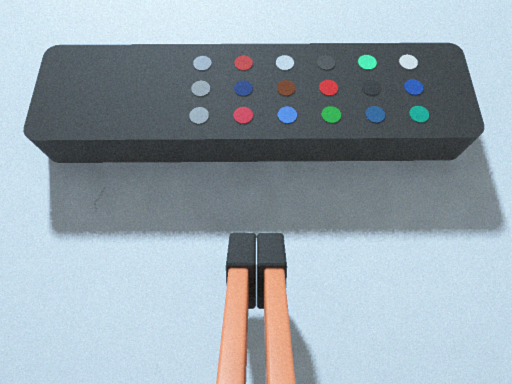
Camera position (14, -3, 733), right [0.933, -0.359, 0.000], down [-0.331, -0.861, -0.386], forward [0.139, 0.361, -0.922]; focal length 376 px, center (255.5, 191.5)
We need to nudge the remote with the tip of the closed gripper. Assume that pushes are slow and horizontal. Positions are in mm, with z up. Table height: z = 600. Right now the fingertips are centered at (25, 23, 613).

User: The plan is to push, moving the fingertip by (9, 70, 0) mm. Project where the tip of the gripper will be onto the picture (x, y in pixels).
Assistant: (213, 82)

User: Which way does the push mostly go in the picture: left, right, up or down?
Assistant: up

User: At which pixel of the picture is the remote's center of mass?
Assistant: (254, 102)

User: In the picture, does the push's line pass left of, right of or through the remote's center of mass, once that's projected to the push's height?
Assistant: Left of it

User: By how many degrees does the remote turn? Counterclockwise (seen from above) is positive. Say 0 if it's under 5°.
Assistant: -18
